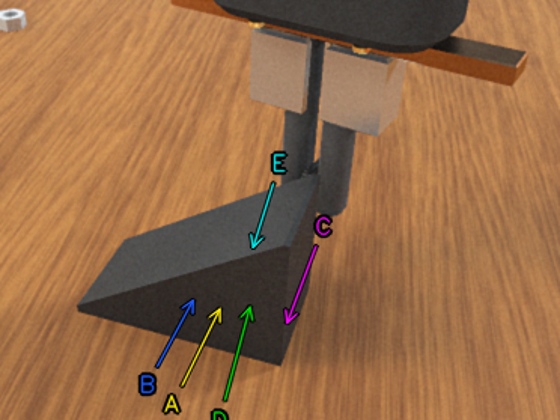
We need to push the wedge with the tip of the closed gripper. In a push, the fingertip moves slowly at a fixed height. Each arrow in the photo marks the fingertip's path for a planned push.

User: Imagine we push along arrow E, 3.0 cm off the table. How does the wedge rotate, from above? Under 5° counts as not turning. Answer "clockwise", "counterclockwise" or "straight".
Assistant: clockwise

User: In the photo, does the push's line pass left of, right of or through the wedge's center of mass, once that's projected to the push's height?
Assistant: Right of it

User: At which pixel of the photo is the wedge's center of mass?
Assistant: (224, 270)

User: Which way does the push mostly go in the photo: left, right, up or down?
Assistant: down

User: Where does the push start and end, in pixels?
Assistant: From (273, 183) to (253, 247)
